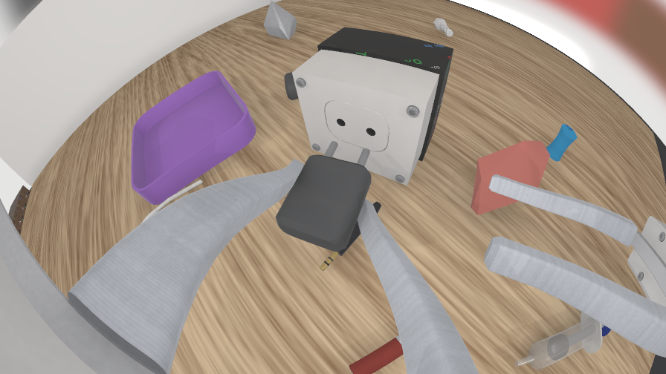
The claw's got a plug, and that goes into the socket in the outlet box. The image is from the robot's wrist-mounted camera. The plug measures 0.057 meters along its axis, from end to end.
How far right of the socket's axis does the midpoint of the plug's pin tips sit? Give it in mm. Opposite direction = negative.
4.0
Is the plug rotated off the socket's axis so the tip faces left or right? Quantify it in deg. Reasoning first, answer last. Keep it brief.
Tip at (350, 146)
50 mm back along its center line: (313, 224)
If it were straight, that would be at (301, 219)
The difference has a component of 13.1 px right
At about 2.14 px/mm, that's 13.1 / 2.14 = 6.1 mm
Its rear end leans asin(6.1 / 50) = 7° that way, so its tip points left
Answer: left, 7 degrees
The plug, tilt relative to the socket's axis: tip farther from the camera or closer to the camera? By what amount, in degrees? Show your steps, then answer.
Tip at (350, 146)
50 mm back along its center line: (313, 224)
If it were straight, that would be at (301, 219)
The difference has a component of 1.5 px closer to the camera
At about 0.56 px/mm, that's 1.5 / 0.56 = 2.7 mm
Its rear end leans asin(2.7 / 50) = 3° that way, so its tip points farther from the camera
Answer: farther, 3 degrees
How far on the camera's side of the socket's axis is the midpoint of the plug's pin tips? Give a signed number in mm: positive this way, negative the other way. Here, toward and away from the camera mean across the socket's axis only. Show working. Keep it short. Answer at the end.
Tip at (350, 146), socket at (355, 127)
Gap along the axis ≈ 10.3 mm
Pushed straight in, it lands at (358, 134)
Its miss has a component of 4.8 px farther from the camera
Scale that way ≈ 1.09 px/mm
Offset = 4.8 / 1.09 = 4.4 mm
Answer: -4.4
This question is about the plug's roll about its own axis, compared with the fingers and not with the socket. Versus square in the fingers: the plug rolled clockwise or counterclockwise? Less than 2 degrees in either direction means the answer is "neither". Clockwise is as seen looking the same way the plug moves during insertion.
counterclockwise
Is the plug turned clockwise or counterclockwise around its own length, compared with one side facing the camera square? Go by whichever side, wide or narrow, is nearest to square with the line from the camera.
counterclockwise
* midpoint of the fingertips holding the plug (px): (330, 187)
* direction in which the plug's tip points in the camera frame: [0.37, -0.80, 0.47]
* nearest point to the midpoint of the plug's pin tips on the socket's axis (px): (347, 138)
